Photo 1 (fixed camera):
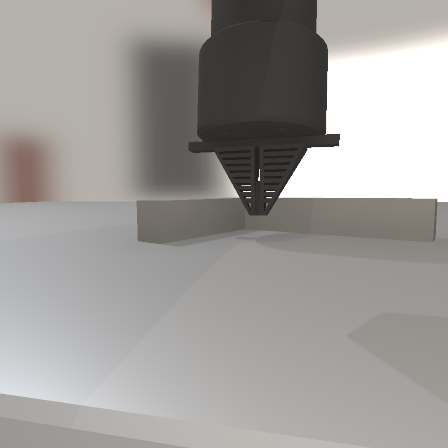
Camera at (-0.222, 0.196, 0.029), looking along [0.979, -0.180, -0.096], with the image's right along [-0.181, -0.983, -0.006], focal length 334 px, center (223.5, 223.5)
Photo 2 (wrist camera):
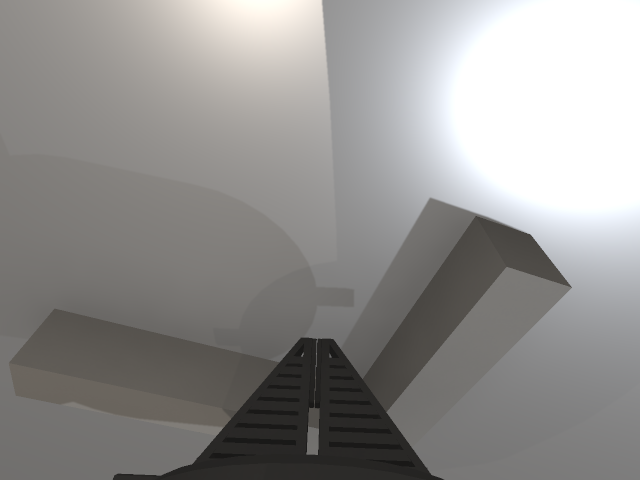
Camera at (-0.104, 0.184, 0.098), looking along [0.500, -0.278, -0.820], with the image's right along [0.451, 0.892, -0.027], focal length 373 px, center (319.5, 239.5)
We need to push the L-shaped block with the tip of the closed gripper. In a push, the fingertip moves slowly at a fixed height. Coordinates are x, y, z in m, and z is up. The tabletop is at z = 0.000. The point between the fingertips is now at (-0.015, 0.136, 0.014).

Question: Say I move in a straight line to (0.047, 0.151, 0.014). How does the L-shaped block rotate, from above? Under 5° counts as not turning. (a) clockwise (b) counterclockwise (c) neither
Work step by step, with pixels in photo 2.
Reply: The push goes from (317, 341) to (419, 422).
In photo 2, it goes mostly right.
The center of mass is at (303, 377).
The push's line passes above the center of mass.
Pushing right, above the center of mass, turns it clockwise.
Answer: a

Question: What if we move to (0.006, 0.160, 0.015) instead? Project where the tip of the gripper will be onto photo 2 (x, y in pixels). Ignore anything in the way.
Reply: (406, 361)

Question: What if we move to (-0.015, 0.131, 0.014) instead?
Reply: (304, 345)

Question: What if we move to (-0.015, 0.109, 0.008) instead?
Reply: (254, 348)
